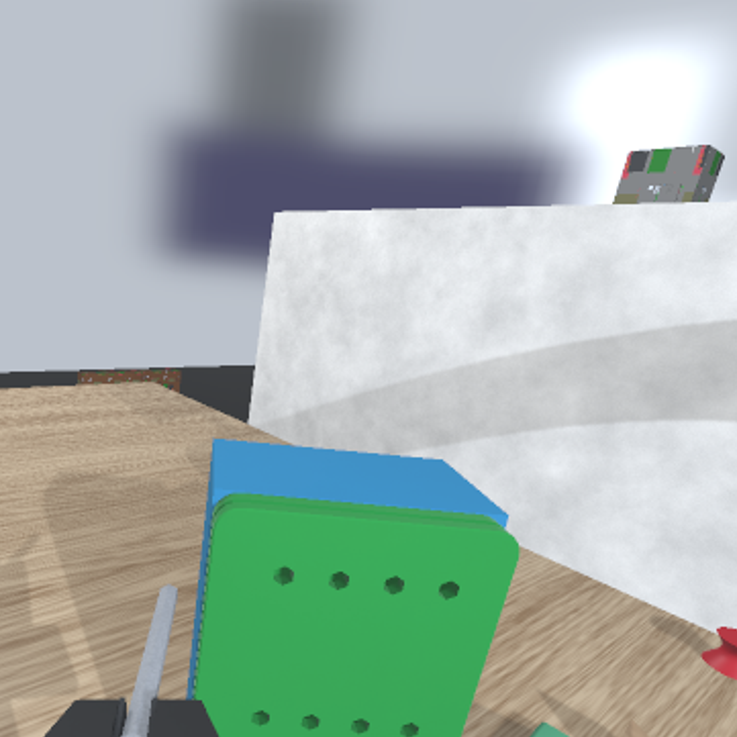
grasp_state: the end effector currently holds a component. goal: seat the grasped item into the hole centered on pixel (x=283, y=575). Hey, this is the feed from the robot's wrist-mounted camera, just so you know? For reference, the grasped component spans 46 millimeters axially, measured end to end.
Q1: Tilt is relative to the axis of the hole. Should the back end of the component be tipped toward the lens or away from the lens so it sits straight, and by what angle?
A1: Away from the lens, 4°

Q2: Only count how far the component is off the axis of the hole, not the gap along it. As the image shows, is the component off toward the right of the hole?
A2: No

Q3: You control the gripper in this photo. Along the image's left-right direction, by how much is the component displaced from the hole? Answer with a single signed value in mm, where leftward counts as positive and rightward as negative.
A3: +24.6 mm

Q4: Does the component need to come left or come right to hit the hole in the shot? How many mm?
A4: Right, 24.6 mm

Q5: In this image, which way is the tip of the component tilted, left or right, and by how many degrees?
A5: Right, 2 degrees

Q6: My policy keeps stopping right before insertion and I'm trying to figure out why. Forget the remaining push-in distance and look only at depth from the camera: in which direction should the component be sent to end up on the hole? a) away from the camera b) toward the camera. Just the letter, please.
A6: b

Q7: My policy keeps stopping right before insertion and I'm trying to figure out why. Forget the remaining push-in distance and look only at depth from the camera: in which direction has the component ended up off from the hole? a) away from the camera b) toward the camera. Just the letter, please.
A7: a
